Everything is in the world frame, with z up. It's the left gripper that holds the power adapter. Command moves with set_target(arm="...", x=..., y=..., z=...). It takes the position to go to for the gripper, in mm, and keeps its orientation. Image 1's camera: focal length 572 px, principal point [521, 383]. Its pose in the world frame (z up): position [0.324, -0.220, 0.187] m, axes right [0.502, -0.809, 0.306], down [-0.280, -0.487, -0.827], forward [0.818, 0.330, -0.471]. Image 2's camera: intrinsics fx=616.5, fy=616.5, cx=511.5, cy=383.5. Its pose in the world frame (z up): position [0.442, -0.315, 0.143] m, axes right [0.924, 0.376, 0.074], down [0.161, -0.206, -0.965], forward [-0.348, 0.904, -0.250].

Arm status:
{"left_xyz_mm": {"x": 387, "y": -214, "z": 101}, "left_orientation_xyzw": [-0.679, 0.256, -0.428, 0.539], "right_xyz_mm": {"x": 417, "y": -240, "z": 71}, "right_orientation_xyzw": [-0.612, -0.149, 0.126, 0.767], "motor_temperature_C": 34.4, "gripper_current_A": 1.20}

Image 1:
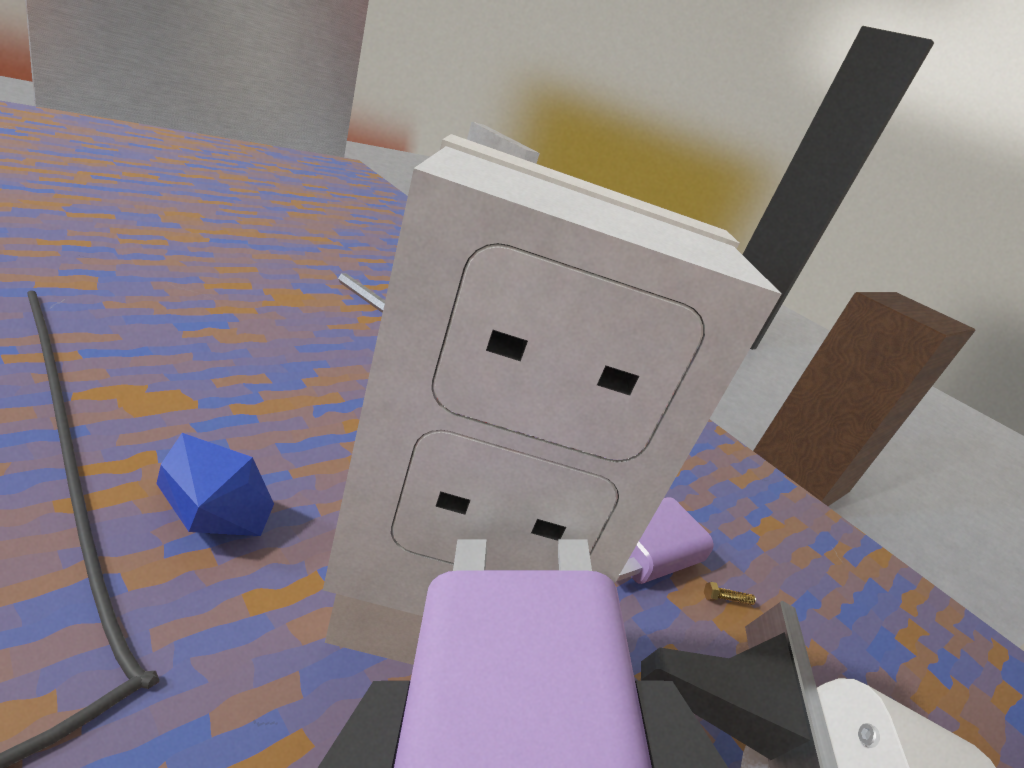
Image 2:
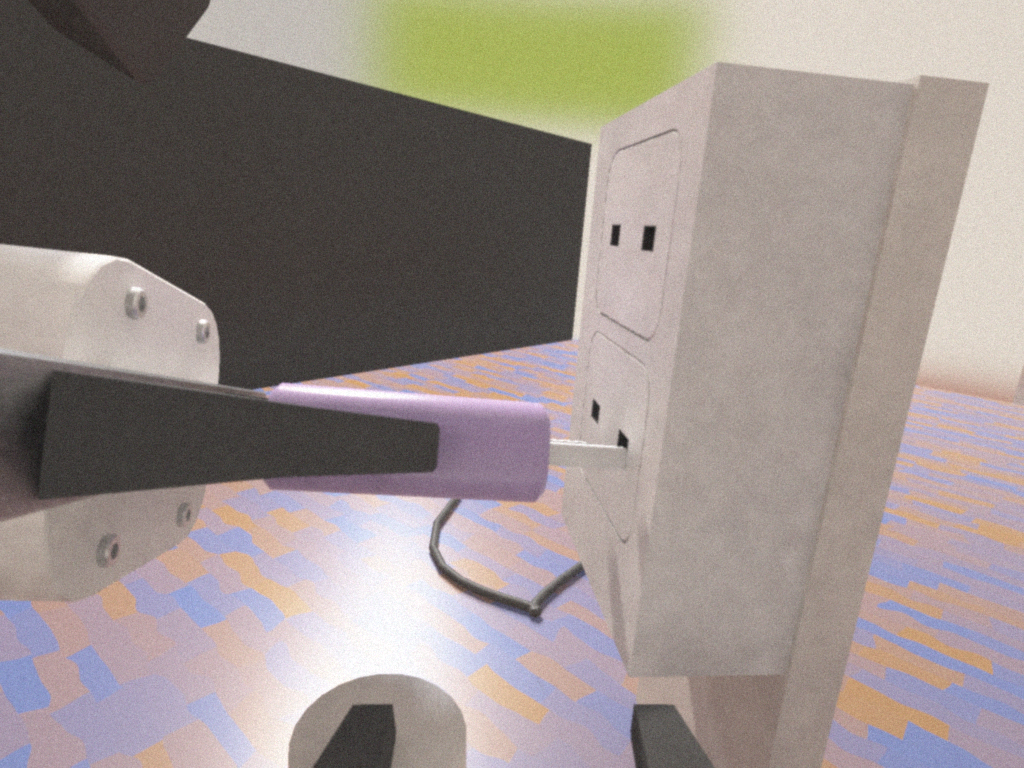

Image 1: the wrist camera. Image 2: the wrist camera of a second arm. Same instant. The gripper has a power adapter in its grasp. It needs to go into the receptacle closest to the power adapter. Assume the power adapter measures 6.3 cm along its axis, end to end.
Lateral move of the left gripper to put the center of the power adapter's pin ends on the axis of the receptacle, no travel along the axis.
set_target(arm="left", x=384, y=-208, z=105)
